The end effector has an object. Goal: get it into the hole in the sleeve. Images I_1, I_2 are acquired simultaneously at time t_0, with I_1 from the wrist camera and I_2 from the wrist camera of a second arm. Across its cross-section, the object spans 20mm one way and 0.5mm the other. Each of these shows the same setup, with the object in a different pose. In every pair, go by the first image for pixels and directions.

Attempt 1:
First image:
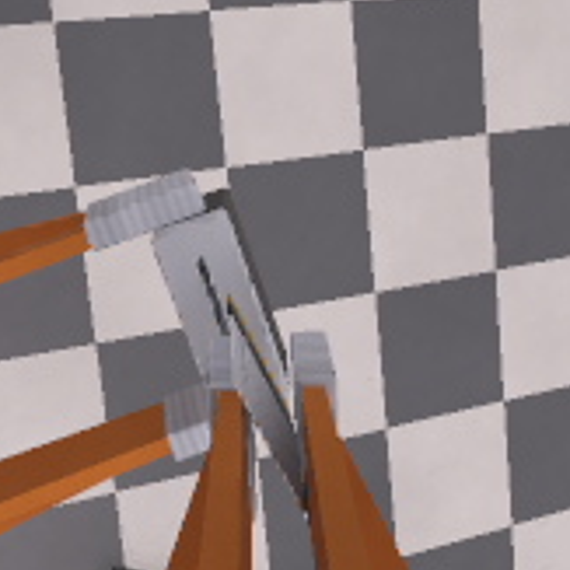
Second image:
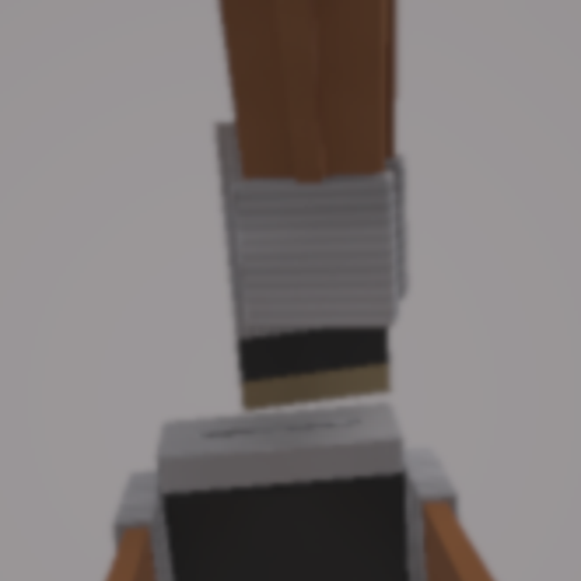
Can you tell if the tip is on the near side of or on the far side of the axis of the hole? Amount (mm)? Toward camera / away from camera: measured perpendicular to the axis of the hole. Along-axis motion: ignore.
3.9 mm to the far side

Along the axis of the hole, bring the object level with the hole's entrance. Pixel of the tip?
(258, 348)

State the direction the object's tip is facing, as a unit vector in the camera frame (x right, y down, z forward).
[-0.04, -0.24, 0.97]

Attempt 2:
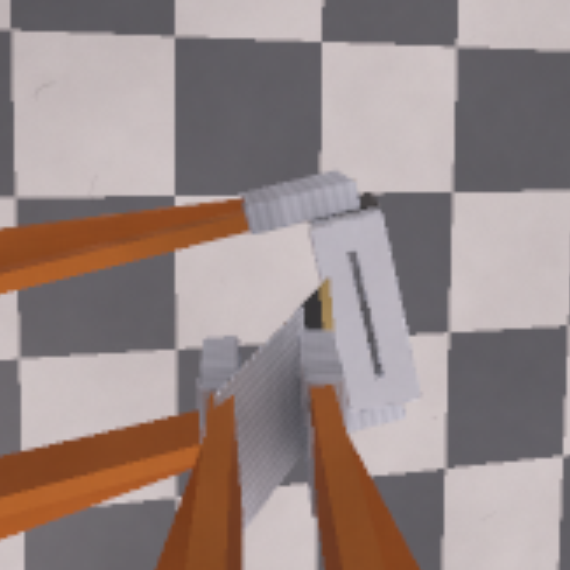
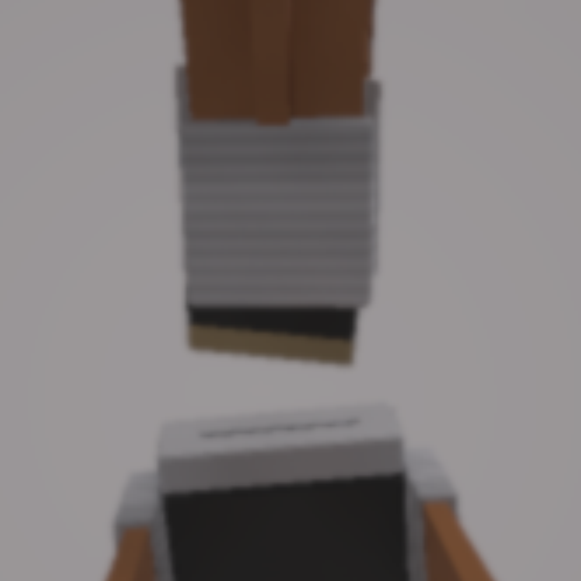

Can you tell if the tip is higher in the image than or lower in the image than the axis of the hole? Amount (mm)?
1.1 mm lower

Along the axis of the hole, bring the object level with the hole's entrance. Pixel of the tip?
(331, 321)

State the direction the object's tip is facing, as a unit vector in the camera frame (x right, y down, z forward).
[0.41, -0.36, 0.84]

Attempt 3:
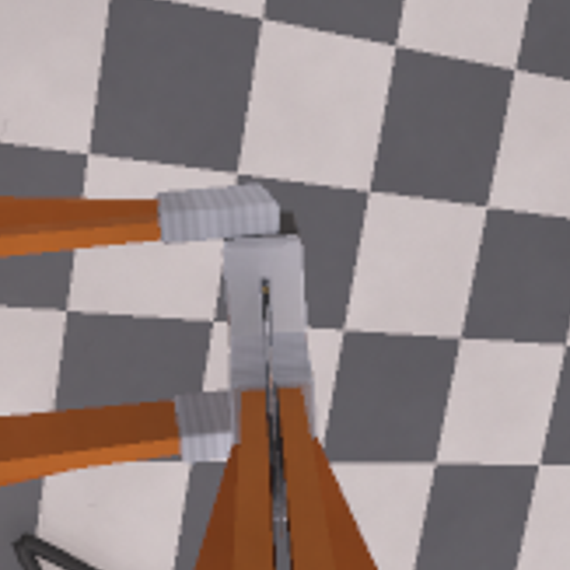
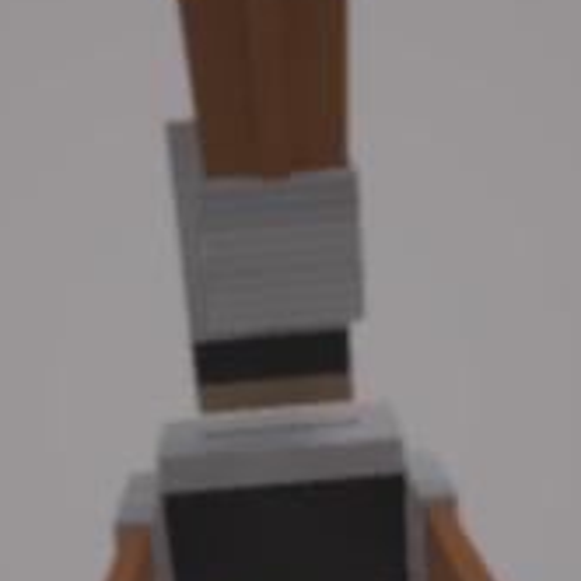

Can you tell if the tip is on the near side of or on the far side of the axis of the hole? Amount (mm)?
0.0 mm

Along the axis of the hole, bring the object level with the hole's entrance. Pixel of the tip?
(268, 344)

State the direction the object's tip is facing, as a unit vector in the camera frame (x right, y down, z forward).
[-0.01, -0.26, 0.97]
